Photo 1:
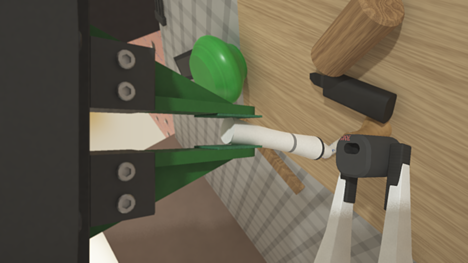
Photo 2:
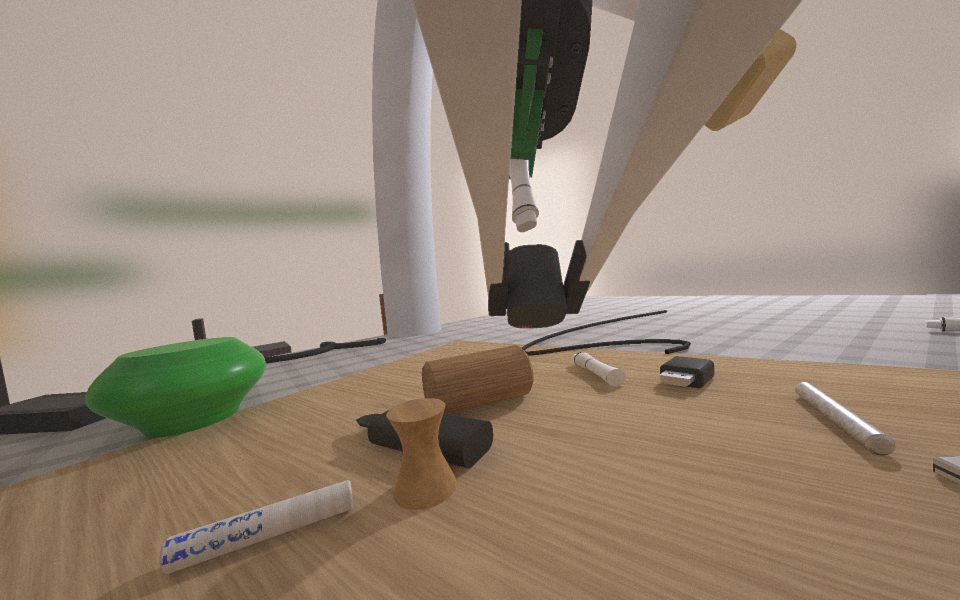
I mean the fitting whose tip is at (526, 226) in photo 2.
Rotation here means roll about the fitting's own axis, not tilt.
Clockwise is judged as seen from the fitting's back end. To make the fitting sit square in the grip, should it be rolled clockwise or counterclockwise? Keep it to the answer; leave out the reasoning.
counterclockwise
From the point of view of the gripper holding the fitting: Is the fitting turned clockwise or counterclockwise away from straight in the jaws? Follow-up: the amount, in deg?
clockwise, 29°
